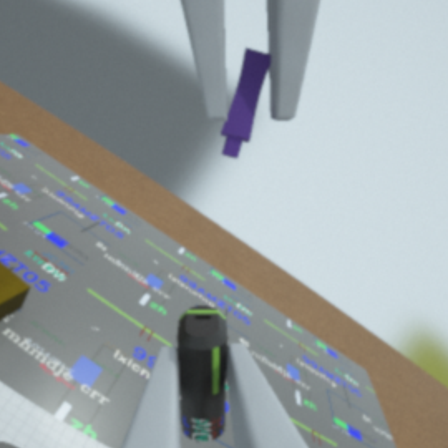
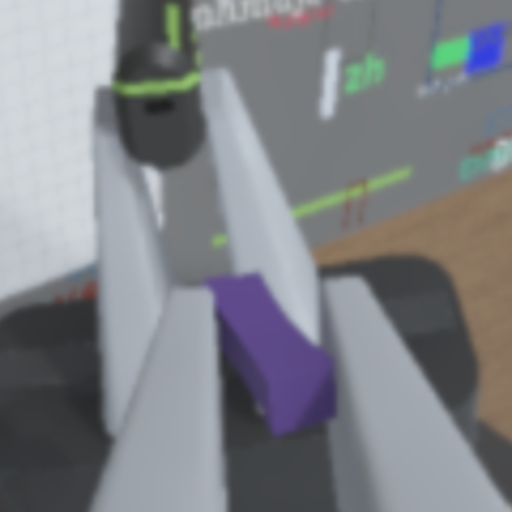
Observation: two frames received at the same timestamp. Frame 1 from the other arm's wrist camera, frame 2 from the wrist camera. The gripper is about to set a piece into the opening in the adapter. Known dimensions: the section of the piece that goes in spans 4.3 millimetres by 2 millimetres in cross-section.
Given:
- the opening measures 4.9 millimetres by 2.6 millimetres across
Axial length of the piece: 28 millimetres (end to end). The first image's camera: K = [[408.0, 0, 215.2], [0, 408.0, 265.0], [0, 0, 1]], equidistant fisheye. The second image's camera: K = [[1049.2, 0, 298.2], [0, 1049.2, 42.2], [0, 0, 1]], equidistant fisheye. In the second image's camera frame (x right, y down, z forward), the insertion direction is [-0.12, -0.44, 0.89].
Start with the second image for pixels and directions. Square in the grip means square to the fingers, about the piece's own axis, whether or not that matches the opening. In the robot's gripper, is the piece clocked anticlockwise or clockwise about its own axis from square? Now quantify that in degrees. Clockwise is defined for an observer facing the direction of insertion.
Can't tell exactly from this view: probably between 11° clockwise and 31° anticlockwise. A closer look or another angle would help.

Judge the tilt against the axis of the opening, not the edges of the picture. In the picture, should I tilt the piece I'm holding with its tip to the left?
No

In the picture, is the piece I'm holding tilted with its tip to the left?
Yes

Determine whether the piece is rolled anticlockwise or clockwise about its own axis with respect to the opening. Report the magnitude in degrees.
Can't tell exactly from this view: somewhere between 20° clockwise and 22° anticlockwise. I'd look again from closer, or from another side.

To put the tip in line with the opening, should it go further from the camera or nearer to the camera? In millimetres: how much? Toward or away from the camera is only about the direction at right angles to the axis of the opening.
1 mm further

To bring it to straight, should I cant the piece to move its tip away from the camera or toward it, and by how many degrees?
Tip toward the camera, 13°

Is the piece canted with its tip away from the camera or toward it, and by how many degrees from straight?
Tip away from the camera, 13°
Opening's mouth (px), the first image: x=203, y=317
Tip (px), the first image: x=229, y=156
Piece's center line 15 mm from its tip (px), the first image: x=245, y=100
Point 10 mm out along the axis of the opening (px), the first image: x=202, y=284
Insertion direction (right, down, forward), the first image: [-0.01, 0.93, 0.36]
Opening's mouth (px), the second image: x=158, y=106
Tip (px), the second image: x=217, y=283
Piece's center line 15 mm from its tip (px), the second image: x=260, y=339
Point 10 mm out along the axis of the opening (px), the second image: x=159, y=140
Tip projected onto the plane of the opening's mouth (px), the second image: x=201, y=101
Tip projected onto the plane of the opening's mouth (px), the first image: x=226, y=316

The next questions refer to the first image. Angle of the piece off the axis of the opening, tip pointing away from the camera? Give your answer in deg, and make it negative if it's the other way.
-13

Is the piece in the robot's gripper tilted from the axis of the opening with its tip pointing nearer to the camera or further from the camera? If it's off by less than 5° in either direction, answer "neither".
Nearer
